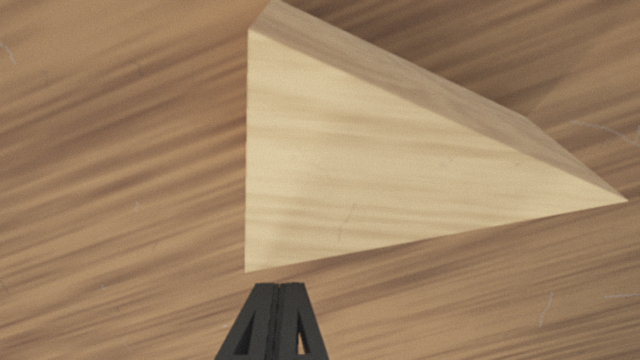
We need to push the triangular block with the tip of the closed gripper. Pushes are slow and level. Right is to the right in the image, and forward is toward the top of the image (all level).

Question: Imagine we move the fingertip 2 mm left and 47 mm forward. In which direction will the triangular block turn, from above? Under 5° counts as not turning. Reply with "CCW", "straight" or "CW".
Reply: CW

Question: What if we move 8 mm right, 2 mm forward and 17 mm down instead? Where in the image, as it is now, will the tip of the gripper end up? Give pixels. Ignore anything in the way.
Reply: (311, 246)

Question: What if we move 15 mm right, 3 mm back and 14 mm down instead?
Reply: (335, 265)
